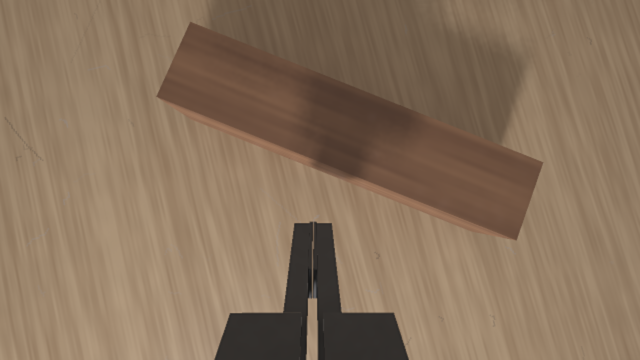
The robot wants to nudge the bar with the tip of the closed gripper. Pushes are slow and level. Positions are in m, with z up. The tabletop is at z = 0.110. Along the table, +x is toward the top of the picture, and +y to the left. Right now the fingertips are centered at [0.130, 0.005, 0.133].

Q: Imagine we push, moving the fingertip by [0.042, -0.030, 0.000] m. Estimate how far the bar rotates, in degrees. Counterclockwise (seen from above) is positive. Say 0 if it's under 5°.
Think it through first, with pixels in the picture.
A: The push goes from [313, 234] to [395, 119].
In the picture, it goes mostly up.
The center of mass is at [346, 138]. Projected to the push's height, it's at [349, 133].
The push's line passes right of the center of mass.
Pushing up, right of the center of mass, turns it counterclockwise.
Answer: 26
